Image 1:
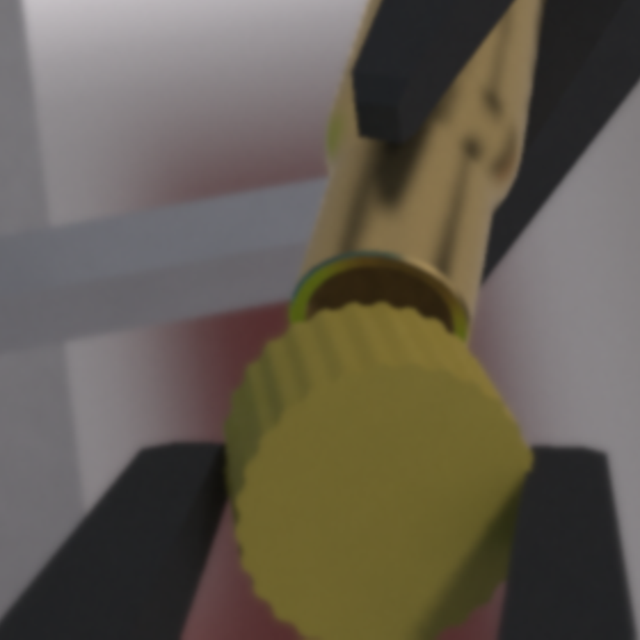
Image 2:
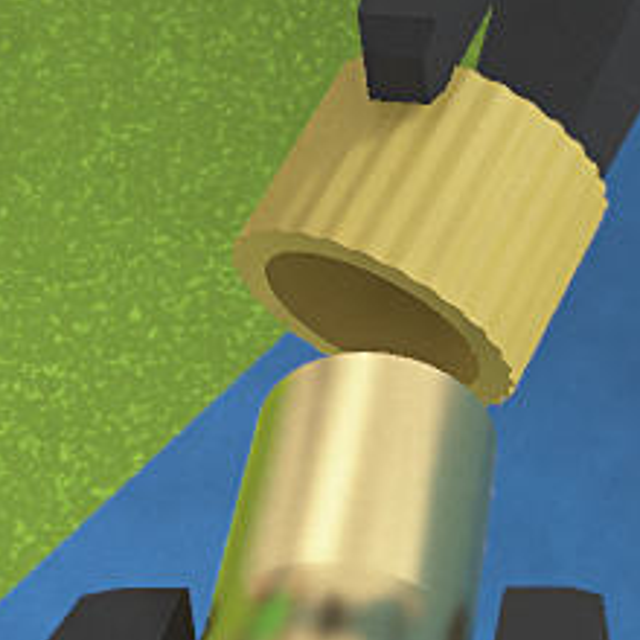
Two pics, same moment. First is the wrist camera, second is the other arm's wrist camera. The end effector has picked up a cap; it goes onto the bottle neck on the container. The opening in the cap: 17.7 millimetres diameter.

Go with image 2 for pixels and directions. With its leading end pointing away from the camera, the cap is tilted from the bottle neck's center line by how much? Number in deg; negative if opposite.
25
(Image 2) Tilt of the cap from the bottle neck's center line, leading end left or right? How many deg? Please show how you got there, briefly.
Leading end at (372, 322)
10 mm back along its center line: (433, 212)
If it were straight, that would be at (390, 234)
The difference has a component of 38.4 px right
At about 13.15 px/mm, that's 38.4 / 13.15 = 2.9 mm
Its back end leans asin(2.9 / 10) = 17° that way, so its leading end points left
=> Left, 17 deg
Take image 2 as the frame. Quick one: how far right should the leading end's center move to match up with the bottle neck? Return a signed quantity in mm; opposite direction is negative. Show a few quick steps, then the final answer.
Leading end at (372, 322), bottle neck at (378, 437)
Gap along the axis ≈ 11.7 mm
Pushed straight on, it lands at (348, 436)
Its miss has a component of 29.6 px left
Scale that way ≈ 14.55 px/mm
Offset = 29.6 / 14.55 = 2.0 mm
=> 2.0
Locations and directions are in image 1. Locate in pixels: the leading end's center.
(361, 433)
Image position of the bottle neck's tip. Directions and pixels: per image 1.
(379, 323)
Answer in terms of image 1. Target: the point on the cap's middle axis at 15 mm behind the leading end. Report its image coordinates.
(387, 501)
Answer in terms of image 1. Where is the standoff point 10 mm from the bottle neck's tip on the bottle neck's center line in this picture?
(360, 401)
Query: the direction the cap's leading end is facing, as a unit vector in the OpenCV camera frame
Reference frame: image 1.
[-0.30, -0.15, 0.94]
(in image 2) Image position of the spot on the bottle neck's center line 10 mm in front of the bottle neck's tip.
(397, 338)
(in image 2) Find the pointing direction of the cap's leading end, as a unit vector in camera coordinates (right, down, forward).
[-0.39, 0.78, -0.49]
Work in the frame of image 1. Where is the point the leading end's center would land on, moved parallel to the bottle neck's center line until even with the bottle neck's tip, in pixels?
(383, 341)
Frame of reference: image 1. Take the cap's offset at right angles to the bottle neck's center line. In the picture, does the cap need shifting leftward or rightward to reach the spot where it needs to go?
It needs shifting leftward.
